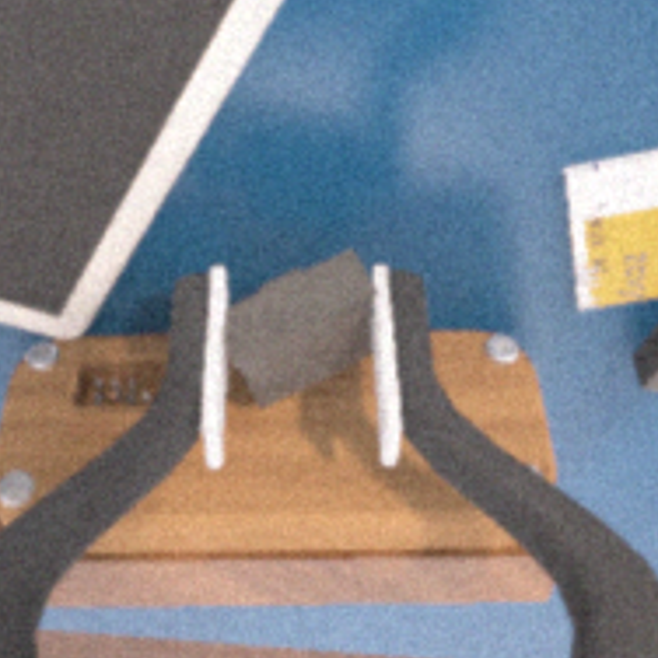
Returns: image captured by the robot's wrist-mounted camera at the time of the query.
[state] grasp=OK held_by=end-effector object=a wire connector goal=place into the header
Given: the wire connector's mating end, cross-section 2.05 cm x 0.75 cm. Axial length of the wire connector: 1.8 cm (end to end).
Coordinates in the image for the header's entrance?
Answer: (144, 383)

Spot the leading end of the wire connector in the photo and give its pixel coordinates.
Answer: (310, 361)

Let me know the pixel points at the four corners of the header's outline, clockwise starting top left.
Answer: (79, 361), (215, 360), (212, 405), (72, 407)

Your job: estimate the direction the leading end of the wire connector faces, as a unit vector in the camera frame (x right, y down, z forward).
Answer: [0.14, 0.53, 0.84]

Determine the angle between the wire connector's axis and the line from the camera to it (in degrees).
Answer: 26.0°

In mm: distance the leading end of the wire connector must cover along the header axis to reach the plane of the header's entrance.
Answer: 2.7 mm

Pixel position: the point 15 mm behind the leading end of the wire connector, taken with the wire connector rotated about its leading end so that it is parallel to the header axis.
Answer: (310, 300)

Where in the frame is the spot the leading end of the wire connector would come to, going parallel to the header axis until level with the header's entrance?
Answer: (310, 371)

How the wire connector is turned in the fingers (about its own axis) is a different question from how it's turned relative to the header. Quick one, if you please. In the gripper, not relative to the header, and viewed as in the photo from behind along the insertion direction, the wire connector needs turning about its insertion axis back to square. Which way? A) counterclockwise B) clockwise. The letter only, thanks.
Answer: B

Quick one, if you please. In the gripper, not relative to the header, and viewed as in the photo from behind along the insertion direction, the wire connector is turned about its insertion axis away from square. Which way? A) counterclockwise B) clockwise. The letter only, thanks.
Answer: A

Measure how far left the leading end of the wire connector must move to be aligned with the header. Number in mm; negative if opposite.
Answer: +25.6

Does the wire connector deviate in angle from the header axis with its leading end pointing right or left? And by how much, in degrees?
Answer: Right, 8.6°

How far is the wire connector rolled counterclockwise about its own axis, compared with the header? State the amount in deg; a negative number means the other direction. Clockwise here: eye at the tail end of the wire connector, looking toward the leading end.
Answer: +24.0

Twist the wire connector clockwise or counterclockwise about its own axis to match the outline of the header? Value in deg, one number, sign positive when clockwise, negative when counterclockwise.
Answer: +24.0

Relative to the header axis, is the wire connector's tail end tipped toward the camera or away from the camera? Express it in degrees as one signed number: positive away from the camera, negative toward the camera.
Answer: -8.3
